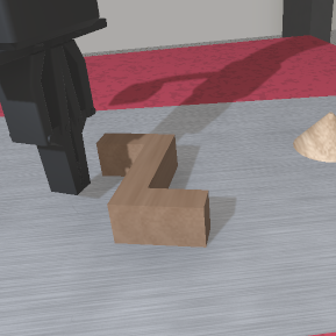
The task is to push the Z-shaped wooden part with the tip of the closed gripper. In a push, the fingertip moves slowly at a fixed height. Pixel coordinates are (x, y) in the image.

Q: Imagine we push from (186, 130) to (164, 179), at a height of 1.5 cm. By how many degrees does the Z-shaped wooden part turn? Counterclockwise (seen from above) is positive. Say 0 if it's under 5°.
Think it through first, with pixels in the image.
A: In the image, it goes mostly down.
The center of mass is at (148, 182).
The push's line passes right of the center of mass.
Pushing down, right of the center of mass, turns it clockwise.
Answer: -11
